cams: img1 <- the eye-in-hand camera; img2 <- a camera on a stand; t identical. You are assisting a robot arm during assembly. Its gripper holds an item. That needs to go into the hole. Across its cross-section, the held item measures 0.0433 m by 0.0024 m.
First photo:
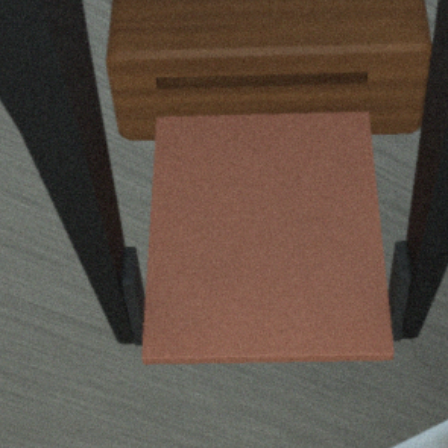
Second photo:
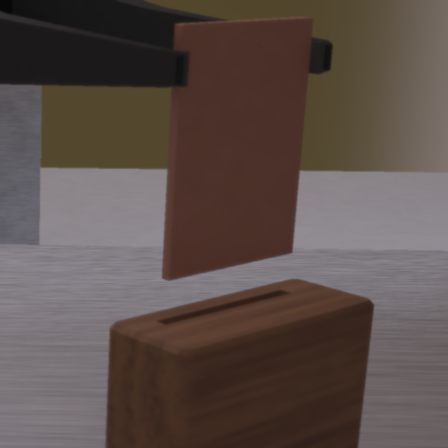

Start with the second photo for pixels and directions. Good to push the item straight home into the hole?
Yes. It's lined up and straight, so slide it straight in.
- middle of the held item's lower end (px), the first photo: (262, 117)
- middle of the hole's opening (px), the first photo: (261, 80)
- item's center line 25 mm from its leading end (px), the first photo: (264, 213)
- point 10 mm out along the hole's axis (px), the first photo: (262, 115)
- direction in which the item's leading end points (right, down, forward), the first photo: [0.01, -0.81, 0.59]
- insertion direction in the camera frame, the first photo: [0.01, -0.81, 0.59]
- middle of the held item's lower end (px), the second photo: (229, 265)
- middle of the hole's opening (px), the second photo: (225, 306)
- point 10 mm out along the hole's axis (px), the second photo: (228, 267)
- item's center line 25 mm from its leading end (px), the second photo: (237, 162)
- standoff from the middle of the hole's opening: 10 mm
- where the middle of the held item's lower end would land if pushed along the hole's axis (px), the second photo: (226, 306)
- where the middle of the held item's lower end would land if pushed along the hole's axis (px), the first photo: (261, 81)
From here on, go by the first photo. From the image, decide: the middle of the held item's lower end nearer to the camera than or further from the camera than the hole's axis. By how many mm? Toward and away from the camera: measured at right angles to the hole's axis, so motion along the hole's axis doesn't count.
0 mm
